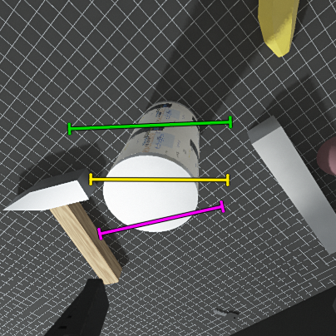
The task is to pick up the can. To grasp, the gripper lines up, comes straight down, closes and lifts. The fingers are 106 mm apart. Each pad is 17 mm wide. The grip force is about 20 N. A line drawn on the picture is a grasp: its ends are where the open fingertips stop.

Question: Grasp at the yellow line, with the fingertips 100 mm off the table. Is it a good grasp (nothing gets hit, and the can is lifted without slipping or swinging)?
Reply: Yes
